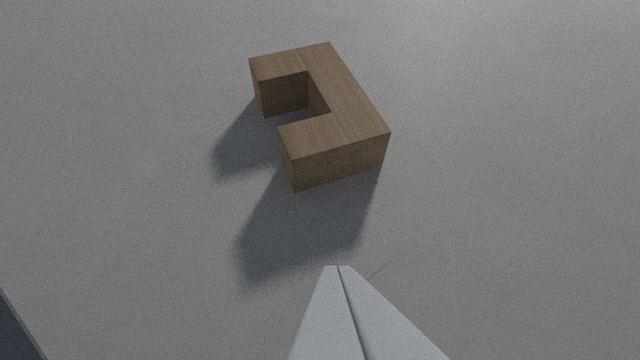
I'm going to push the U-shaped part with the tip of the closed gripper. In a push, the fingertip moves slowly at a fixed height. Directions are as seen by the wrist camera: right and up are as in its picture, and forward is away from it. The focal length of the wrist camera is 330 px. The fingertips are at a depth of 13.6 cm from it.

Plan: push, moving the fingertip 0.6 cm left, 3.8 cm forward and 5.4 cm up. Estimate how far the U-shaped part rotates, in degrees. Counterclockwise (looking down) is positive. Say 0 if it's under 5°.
0
